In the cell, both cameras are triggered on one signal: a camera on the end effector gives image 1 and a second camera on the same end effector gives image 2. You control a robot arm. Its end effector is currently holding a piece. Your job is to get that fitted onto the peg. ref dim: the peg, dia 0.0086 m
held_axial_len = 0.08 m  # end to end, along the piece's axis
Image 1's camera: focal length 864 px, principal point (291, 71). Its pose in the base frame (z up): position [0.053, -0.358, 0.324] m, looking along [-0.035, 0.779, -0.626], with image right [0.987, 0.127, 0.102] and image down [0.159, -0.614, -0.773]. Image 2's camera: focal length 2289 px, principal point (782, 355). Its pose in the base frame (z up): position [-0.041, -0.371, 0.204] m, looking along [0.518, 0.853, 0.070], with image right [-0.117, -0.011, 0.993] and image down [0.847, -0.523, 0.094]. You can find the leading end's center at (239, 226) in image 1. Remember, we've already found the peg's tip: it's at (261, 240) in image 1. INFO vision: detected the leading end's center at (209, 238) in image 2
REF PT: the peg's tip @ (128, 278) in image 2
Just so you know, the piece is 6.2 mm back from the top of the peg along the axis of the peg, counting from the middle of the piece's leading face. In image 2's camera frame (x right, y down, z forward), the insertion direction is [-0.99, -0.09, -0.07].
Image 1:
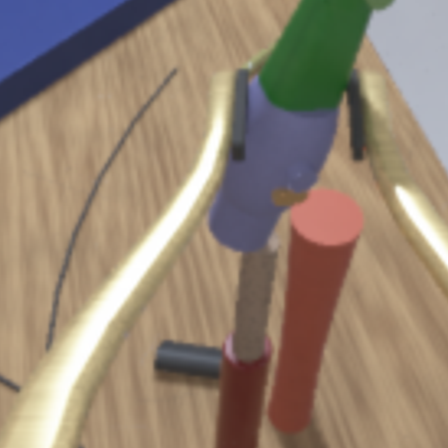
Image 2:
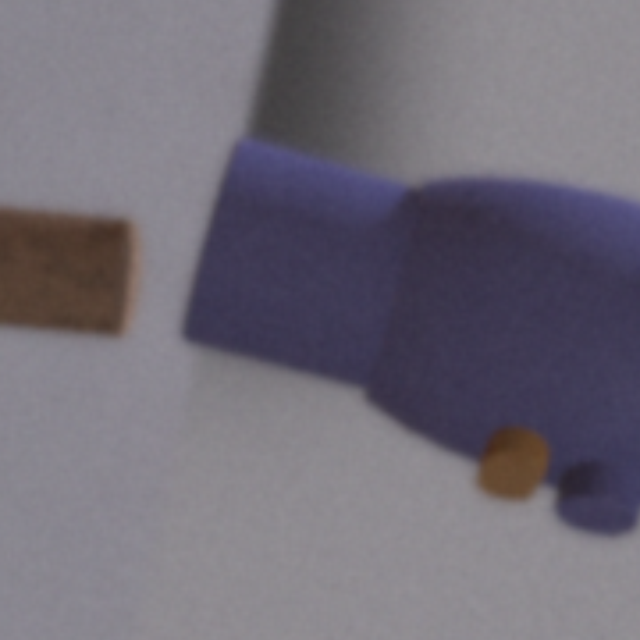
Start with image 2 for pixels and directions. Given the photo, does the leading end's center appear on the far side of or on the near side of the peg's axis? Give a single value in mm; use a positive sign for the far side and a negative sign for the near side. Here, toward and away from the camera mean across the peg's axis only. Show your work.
Image 2: leading end at (209, 238), peg at (128, 278)
Image 1: leading end at (239, 226), peg at (261, 240)
Let g be the gap along the axis, d the offset away from image 2's camera, and s the offset downward in image 2
s ≈ -3.3 mm
In image 2 it looks 5.2 mm out along the axis: 0.98 g + 0.21 d = 5.2
In image 1 it looks -5.3 mm across the axis (right is positive): 0.55 d + 0.83 s = -5.3
Solving: g = 6.3 mm, d = -4.7 mm
=> -4.7
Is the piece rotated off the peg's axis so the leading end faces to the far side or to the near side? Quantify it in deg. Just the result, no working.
7 degrees to the near side
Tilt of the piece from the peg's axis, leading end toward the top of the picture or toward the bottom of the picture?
Up
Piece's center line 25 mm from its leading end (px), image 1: (272, 150)
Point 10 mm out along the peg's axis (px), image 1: (264, 211)
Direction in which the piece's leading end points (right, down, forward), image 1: [-0.31, 0.73, 0.60]
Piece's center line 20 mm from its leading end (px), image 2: (488, 315)
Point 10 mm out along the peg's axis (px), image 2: (269, 291)
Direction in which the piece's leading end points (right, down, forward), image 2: [-0.94, -0.26, -0.20]
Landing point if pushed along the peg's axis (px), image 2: (118, 229)
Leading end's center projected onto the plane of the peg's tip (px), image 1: (237, 244)
